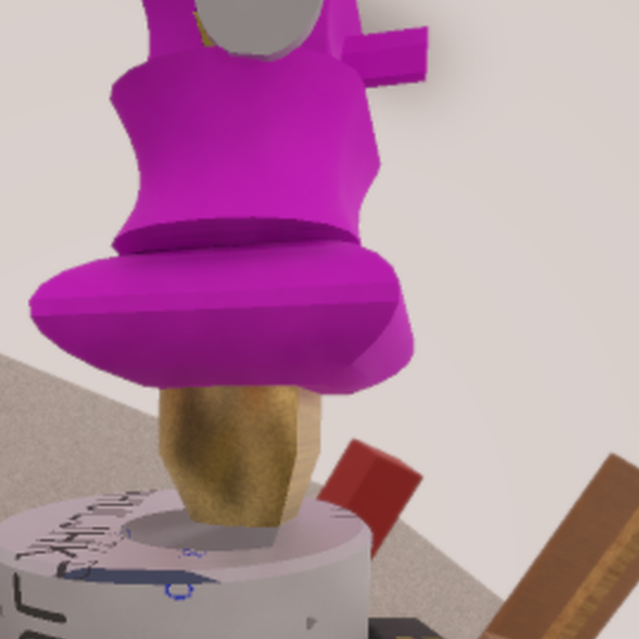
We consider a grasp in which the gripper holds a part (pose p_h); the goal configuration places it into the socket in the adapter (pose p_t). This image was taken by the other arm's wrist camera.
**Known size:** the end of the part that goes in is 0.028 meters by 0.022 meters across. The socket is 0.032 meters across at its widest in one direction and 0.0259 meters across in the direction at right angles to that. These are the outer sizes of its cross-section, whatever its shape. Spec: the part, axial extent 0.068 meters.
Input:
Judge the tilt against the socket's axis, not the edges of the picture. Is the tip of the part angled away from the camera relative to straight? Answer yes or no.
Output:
no

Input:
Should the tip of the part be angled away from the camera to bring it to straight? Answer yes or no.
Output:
yes

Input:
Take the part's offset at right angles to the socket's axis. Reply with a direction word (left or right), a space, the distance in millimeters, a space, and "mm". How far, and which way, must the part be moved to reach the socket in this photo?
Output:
left 5 mm

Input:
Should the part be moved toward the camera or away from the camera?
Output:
away from the camera
